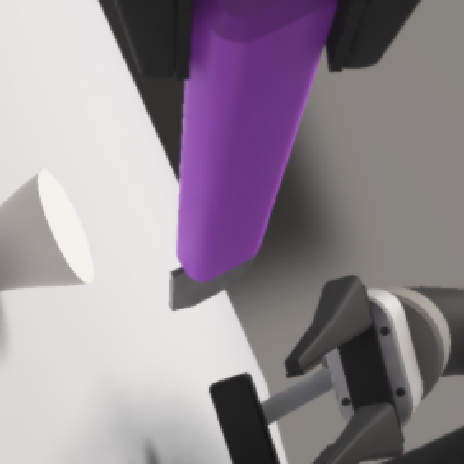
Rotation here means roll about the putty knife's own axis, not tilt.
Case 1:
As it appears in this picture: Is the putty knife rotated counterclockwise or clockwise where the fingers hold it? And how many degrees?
counterclockwise, 26°

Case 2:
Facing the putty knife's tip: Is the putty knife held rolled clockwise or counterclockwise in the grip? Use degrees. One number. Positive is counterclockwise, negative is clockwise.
-26
